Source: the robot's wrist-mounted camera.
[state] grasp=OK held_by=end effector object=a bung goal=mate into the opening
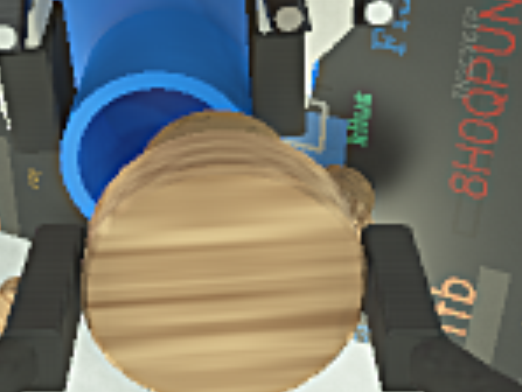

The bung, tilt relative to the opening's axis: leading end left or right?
Left
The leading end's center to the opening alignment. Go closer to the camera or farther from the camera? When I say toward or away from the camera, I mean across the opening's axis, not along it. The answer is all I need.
Farther
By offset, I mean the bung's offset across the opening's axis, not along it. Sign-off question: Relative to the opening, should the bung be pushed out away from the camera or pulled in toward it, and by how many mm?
Out away from the camera, 2.3 mm
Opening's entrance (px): (158, 162)
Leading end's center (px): (216, 182)
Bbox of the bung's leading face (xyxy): [136, 110, 295, 250]
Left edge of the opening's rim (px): (77, 158)
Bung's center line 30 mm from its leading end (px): (224, 285)
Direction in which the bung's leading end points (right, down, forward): [-0.05, -0.39, 0.92]
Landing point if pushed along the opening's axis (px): (215, 153)
